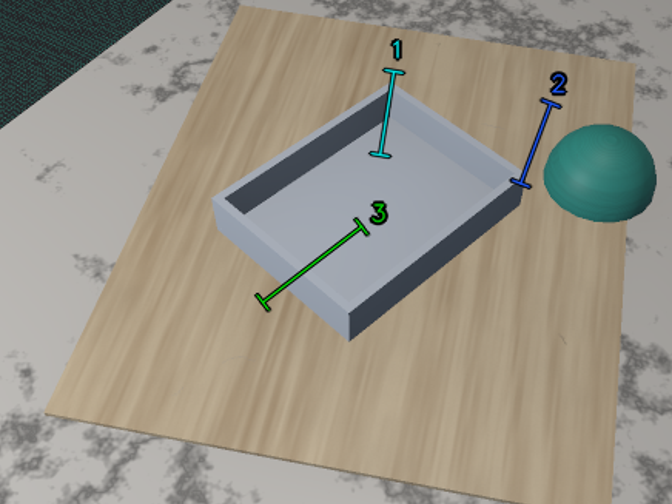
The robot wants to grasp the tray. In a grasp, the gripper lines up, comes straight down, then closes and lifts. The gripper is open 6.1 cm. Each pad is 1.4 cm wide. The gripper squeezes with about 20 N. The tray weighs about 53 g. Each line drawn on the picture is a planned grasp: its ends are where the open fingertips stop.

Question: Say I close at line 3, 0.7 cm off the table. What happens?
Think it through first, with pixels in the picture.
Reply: Open fingertips: (262, 302) and (361, 226)
Way in: clear.
The fingers overlap it by 1.4 cm from their tips.
Width at the pads: 0.3 cm
Once gripped, the pads press on it head-on.
Weight: about 53 g
Center of mass: (371, 207), 5.6 cm horizontally from the middle of where it's gripped
The pads can hold that.
Answer: It's held firmly, and lifts cleanly.
